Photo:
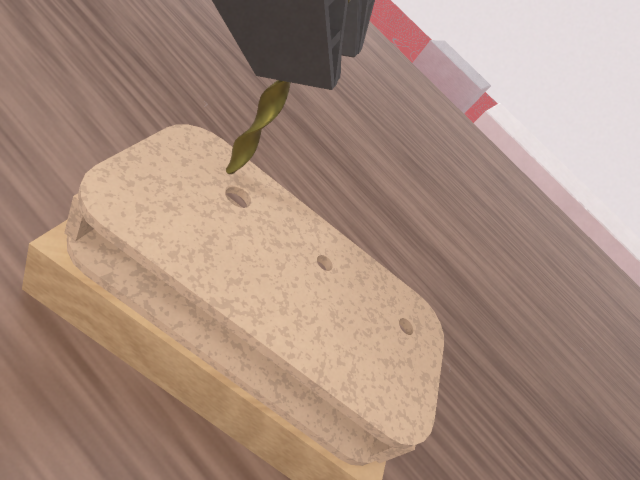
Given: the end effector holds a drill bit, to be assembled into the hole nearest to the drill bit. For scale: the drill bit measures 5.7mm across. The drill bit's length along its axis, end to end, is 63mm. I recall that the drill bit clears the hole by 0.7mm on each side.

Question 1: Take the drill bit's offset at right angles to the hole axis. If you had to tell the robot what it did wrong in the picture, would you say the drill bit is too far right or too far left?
I'd say it's too far left.

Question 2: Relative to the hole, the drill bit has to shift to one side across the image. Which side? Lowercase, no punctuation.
right

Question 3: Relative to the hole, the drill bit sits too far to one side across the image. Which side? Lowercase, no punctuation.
left

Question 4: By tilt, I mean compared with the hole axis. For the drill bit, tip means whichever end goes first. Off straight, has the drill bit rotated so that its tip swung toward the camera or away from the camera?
Toward the camera

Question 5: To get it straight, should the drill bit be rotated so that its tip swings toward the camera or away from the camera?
Away from the camera

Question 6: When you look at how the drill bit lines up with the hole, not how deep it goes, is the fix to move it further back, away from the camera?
No

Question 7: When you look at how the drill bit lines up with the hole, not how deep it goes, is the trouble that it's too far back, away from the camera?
Yes
